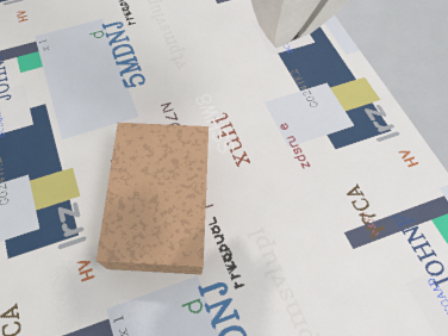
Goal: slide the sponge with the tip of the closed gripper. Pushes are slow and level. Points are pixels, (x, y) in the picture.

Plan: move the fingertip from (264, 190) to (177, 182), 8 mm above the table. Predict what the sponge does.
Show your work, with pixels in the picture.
In the picture, it goes mostly left.
The center of mass is at (158, 196). Projected to the push's height, it's at (159, 200).
The push's line passes above the center of mass.
Pushing left, above the center of mass, turns it counterclockwise.
Answer: It slides, and turns counterclockwise by about 25° (seen from above).
